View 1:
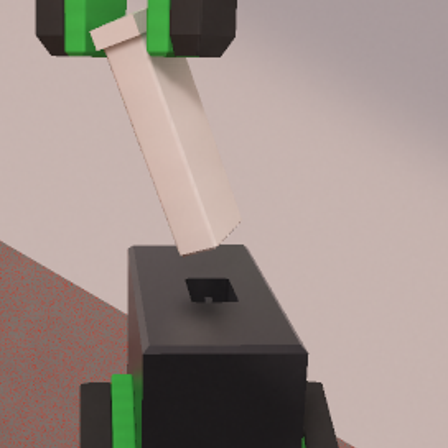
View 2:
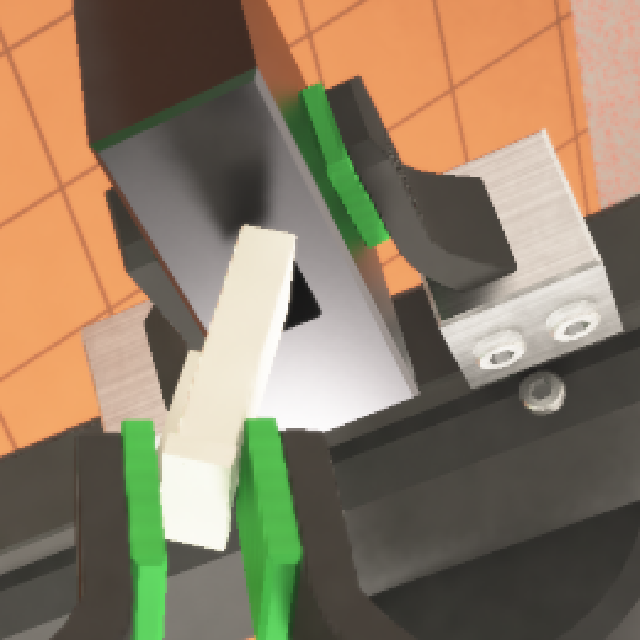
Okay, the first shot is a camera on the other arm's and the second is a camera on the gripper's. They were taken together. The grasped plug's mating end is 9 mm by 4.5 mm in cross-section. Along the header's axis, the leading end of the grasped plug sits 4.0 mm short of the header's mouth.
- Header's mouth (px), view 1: (210, 289)
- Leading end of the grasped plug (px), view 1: (212, 239)
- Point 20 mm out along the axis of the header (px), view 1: (217, 94)
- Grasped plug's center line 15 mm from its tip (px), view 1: (165, 107)
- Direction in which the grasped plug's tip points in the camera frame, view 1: [0.36, 0.88, 0.31]
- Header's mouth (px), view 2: (279, 289)
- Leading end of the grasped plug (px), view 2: (265, 266)
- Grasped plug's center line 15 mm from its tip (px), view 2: (224, 402)
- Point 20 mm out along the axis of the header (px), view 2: (315, 451)
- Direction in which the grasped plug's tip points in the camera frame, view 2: [0.28, -0.77, 0.57]
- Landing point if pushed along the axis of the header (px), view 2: (259, 237)
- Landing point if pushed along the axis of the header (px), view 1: (211, 274)

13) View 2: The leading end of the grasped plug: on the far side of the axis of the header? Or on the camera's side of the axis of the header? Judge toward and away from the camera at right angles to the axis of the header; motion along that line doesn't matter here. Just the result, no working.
Camera's side

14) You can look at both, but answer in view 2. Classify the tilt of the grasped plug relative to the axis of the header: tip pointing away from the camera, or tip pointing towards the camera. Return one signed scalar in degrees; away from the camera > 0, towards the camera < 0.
-3.1

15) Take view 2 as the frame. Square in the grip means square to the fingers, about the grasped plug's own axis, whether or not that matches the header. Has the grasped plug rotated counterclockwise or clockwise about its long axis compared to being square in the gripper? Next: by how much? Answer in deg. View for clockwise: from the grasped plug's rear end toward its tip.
2.0 degrees counterclockwise

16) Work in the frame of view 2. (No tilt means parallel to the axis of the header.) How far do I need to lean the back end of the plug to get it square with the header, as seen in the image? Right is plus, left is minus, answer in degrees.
20.7°

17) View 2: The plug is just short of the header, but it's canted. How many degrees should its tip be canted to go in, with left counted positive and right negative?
+20.7°

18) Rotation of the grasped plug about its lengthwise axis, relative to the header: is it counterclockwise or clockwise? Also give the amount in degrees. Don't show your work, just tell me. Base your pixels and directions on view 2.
26.7 degrees clockwise

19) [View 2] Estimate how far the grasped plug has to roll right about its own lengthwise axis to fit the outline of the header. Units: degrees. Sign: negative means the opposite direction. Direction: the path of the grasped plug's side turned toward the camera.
-26.7

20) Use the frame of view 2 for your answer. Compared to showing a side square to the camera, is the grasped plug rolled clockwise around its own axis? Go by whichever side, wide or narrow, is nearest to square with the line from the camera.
No
